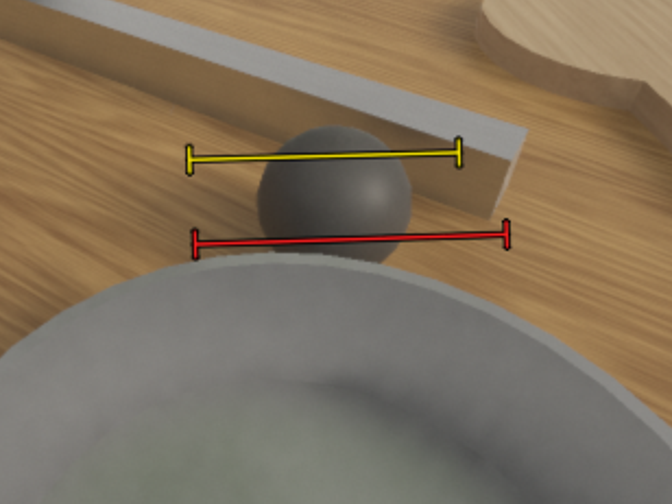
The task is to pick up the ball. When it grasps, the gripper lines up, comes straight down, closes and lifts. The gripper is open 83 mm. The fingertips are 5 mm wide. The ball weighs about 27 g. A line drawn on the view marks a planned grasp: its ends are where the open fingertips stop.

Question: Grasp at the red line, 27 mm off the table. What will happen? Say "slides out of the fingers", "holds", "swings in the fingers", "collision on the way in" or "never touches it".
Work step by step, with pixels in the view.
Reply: Open fingertips: [195, 244] and [506, 234]
Way in: clear.
The fingers overlap it by 6 mm from their tips.
They meet a corner or a slope.
That's too steep for friction to hold.
Answer: slides out of the fingers
